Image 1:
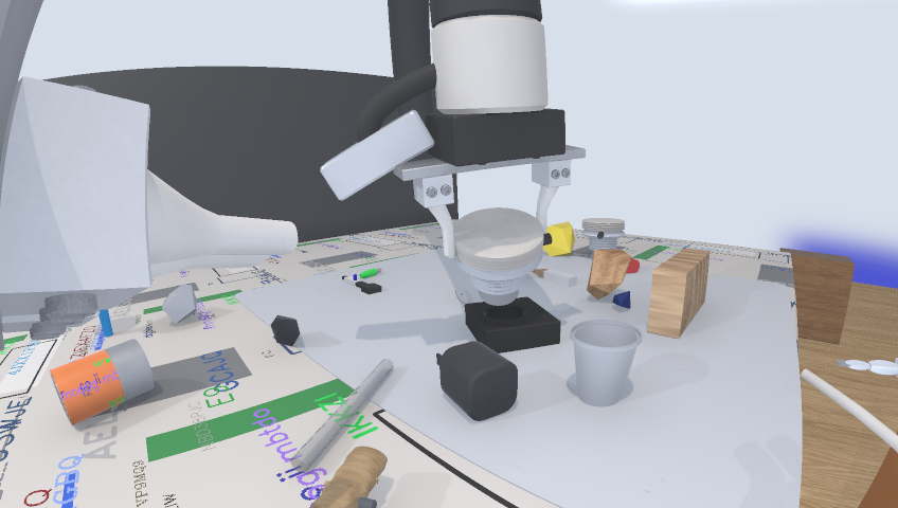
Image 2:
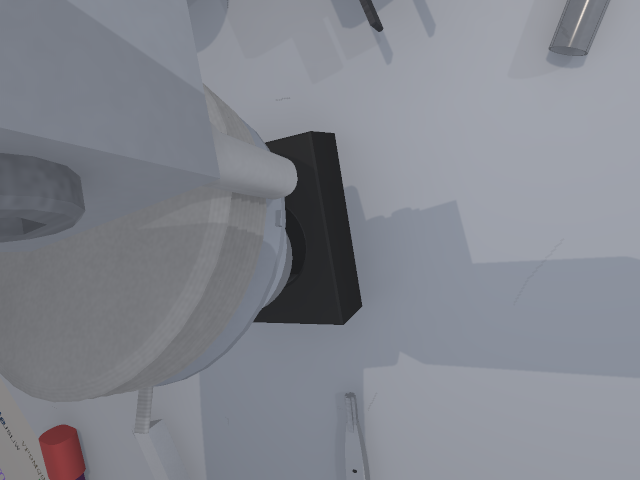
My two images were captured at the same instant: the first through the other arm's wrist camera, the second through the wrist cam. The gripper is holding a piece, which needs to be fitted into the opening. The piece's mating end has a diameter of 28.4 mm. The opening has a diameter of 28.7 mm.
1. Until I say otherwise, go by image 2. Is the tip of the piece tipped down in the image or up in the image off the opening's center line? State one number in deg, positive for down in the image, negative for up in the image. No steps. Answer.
21

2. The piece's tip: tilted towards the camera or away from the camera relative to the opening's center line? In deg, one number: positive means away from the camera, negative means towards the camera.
14

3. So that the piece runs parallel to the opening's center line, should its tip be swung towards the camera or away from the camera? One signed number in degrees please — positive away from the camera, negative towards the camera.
-14

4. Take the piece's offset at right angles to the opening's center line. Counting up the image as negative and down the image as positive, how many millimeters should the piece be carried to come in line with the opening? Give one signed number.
-3.3 mm

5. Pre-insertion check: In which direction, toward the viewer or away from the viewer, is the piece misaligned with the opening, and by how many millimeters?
Toward the viewer, 3.0 mm

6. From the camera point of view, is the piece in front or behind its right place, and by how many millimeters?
In front, 3.0 mm
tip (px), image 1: (498, 292)
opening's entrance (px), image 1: (504, 311)
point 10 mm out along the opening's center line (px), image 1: (504, 297)
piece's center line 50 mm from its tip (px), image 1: (497, 231)
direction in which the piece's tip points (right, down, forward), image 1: [0.09, 0.81, 0.58]
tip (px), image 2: (249, 262)
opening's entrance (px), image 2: (265, 244)
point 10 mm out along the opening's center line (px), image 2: (245, 251)
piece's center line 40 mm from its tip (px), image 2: (136, 228)
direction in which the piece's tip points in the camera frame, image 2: [0.37, 0.21, 0.91]
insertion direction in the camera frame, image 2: [0.46, -0.20, 0.86]
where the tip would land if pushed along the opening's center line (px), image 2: (276, 251)
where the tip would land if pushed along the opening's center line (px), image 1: (498, 310)

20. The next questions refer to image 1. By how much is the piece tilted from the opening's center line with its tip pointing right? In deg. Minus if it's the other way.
0
